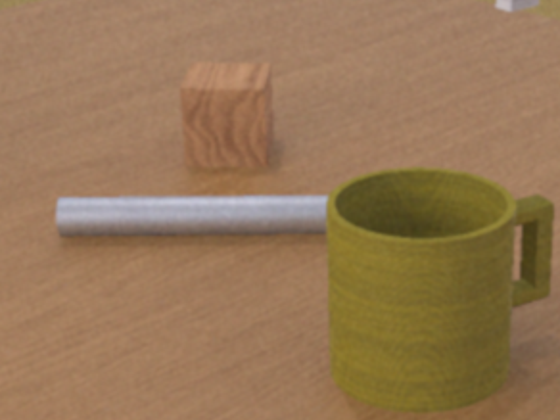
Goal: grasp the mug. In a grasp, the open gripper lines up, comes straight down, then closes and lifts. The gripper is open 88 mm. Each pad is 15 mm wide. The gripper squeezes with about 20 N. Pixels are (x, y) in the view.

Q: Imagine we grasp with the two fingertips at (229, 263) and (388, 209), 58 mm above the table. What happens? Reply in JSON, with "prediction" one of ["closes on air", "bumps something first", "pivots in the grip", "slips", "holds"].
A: {"prediction": "bumps something first"}
